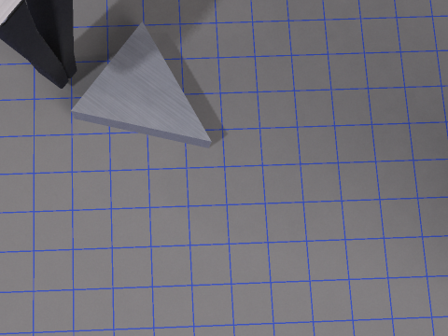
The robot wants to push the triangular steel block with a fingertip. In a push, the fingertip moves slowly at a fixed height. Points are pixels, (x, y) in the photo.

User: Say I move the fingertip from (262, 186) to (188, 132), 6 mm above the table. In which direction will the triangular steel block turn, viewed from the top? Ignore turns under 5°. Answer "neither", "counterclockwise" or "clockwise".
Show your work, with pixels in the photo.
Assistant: In the photo, it goes mostly left.
The center of mass is at (141, 95).
The push's line passes through the center of mass.
Pushing left, through the center of mass, slides it with almost no turn.
Answer: neither
